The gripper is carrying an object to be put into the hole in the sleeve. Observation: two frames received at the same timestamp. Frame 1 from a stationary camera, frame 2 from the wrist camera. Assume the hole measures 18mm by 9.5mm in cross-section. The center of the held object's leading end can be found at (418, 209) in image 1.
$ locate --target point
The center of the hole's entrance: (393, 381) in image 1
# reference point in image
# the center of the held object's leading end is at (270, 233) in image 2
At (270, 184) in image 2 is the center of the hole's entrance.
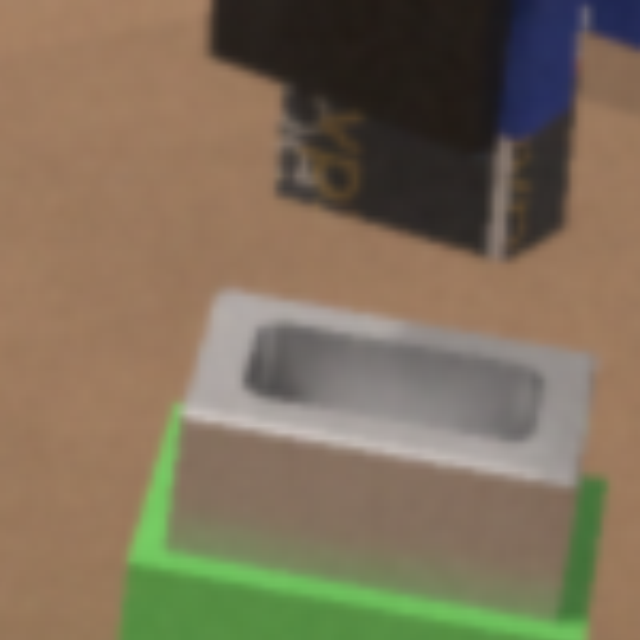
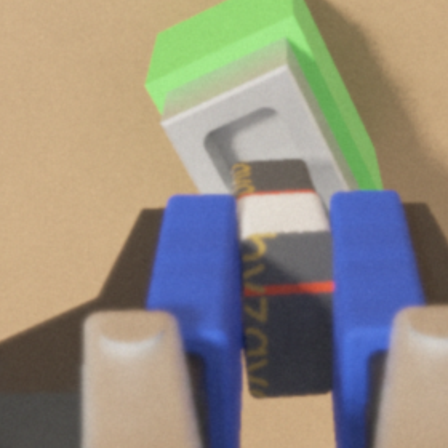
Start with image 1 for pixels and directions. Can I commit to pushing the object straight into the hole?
Not yet. Tilt the object's back end 3° to the right and 7° nearer to the camera, pivoting on its leading end. Twist it 24° anticlockwise, as seen from its back end. Then slide it straight in.
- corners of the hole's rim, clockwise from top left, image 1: (260, 318), (545, 368), (532, 446), (239, 393)
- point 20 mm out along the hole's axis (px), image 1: (436, 96)
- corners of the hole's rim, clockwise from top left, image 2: (197, 136), (273, 101), (339, 231), (266, 262)
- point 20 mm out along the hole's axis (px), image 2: (271, 270)
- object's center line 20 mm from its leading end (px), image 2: (289, 314)
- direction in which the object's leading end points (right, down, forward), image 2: [-0.05, -0.38, 0.92]
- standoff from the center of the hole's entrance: 12 mm
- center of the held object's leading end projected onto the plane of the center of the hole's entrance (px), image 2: (269, 184)
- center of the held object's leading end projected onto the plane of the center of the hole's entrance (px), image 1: (393, 380)
